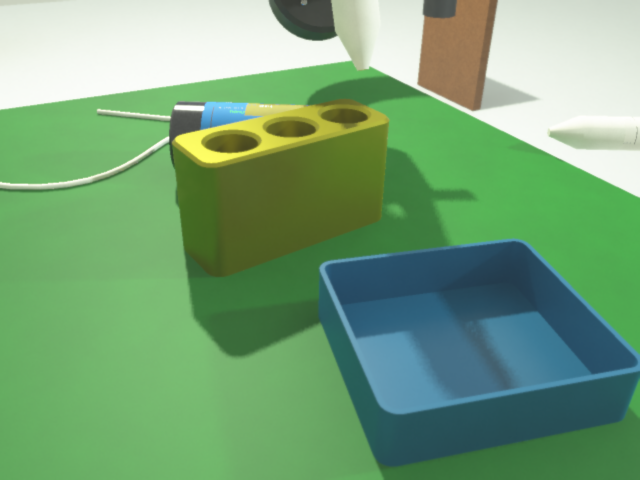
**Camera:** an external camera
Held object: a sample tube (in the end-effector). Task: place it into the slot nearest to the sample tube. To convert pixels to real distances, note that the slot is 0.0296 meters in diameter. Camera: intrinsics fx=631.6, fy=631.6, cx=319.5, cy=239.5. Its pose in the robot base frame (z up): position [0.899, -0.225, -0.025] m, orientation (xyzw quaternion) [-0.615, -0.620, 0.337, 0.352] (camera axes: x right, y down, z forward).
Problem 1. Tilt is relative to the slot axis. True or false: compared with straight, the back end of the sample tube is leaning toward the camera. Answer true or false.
false
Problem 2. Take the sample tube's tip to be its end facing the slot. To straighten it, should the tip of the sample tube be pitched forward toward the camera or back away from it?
The tip should be pitched back away from the camera.
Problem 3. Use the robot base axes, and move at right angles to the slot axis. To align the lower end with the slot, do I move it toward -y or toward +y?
-y
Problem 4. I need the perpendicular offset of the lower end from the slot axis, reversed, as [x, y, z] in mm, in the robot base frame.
[1.0, -10.0, 0.0]
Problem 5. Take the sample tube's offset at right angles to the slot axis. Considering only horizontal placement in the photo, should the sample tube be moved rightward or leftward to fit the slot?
It should be moved leftward.
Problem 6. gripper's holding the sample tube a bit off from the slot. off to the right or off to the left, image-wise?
to the right
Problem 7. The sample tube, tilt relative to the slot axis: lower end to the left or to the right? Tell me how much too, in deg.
10° right
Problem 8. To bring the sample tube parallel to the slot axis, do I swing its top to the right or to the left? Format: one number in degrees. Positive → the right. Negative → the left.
10
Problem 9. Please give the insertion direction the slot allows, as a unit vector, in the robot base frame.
[0.00, 0.00, -1.00]
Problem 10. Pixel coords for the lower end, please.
(363, 69)
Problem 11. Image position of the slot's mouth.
(344, 113)
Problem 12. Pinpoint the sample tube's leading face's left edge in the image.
(357, 70)
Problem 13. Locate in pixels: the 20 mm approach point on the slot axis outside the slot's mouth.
(345, 82)
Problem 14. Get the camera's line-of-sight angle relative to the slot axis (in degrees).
70
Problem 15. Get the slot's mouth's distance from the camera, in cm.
40.0 cm
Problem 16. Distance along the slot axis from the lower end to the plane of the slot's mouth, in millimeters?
27.4 mm
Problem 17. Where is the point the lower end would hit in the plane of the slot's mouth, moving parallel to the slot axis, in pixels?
(360, 113)
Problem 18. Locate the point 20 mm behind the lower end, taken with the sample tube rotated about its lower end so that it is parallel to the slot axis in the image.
(364, 35)
